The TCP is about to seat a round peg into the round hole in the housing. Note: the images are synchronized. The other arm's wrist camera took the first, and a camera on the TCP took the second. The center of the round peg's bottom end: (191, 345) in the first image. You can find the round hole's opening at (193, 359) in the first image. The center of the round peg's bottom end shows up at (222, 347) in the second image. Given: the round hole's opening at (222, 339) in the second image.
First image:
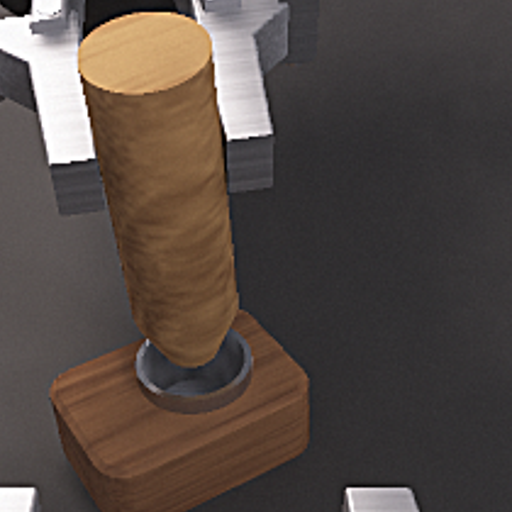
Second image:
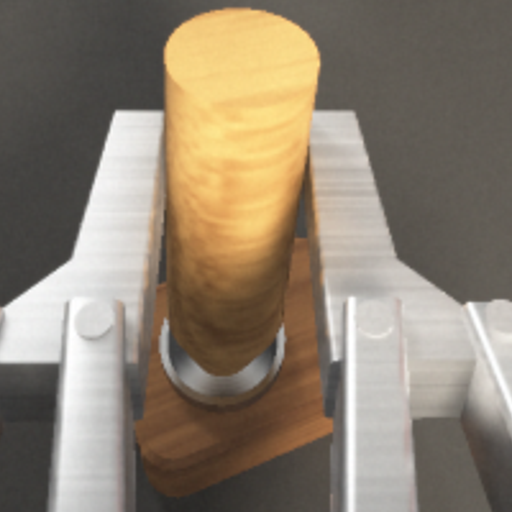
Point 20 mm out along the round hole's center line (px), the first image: (185, 285)
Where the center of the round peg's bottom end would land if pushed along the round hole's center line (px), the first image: (191, 351)
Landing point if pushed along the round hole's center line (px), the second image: (222, 351)

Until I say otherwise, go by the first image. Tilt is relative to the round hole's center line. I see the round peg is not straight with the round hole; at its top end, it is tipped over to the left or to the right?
It is tipped to the left.

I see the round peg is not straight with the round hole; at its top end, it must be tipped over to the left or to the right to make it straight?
It must be tipped to the right.

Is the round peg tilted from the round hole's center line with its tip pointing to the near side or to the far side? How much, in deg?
Far side, 8°

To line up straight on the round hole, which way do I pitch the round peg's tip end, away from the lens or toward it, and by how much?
Toward the lens, 8°

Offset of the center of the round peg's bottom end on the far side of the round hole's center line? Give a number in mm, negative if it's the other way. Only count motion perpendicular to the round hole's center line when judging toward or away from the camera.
2.4
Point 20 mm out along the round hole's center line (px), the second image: (222, 291)
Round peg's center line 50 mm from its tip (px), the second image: (234, 170)

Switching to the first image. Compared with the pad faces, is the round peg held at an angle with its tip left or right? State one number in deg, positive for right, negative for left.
3
